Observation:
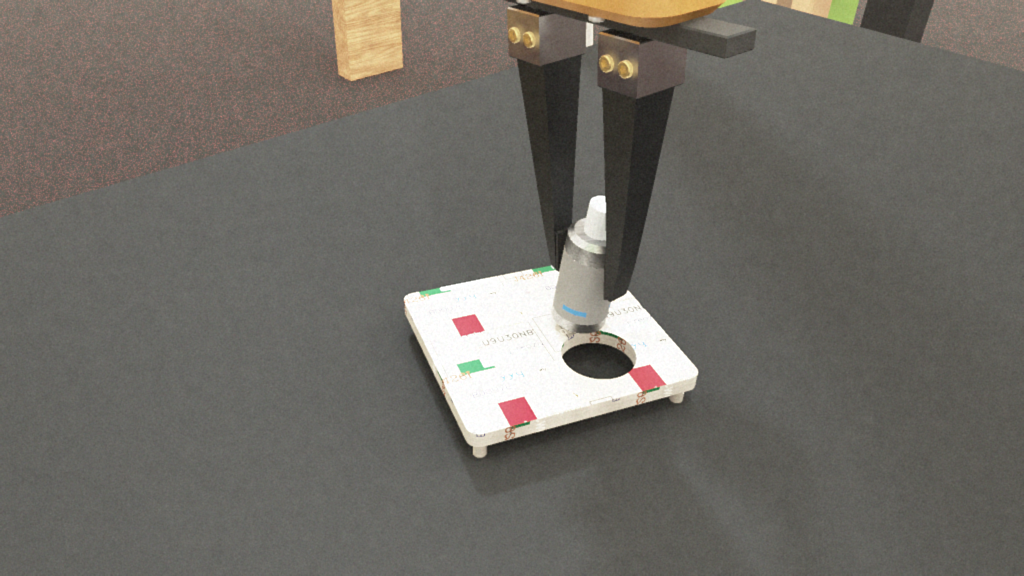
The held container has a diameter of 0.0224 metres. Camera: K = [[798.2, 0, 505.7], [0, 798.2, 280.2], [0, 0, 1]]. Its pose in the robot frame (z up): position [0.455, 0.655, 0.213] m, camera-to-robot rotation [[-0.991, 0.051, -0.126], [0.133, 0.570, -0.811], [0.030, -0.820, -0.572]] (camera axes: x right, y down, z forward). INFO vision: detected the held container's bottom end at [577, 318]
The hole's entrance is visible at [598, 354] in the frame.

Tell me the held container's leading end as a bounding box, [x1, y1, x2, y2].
[555, 303, 600, 333]
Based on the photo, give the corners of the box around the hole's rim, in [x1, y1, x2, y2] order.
[560, 330, 636, 379]
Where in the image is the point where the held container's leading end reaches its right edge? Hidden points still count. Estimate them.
[600, 322]
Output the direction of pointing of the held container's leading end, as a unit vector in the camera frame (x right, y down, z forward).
[-0.13, 0.77, 0.62]
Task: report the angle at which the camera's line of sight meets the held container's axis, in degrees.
50°
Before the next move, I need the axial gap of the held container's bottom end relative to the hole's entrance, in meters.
0.0023 m
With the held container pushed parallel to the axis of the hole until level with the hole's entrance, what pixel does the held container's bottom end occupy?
[577, 322]
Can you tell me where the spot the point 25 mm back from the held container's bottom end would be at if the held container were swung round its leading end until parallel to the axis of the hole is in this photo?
[582, 266]
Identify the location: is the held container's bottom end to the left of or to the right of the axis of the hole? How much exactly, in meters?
left, 0.0098 m
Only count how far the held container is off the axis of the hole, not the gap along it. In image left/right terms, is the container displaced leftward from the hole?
Yes
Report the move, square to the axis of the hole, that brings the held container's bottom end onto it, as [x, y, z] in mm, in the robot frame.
[-4.3, 20.0, 0.0]
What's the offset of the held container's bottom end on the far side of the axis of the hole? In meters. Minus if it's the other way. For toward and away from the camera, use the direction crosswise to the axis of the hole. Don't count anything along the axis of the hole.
0.0180
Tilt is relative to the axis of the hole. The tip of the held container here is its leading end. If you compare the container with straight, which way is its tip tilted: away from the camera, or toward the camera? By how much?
Away from the camera, 3 degrees
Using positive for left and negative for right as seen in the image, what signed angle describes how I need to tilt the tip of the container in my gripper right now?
-6°
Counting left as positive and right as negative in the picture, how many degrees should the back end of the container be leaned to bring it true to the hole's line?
6°
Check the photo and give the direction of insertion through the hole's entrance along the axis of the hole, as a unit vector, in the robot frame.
[0.00, 0.00, -1.00]
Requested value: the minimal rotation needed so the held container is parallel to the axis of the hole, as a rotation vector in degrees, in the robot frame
[4, 5, 0]
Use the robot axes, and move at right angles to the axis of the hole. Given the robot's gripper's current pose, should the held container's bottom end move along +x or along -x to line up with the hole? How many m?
-x, 0.0043 m
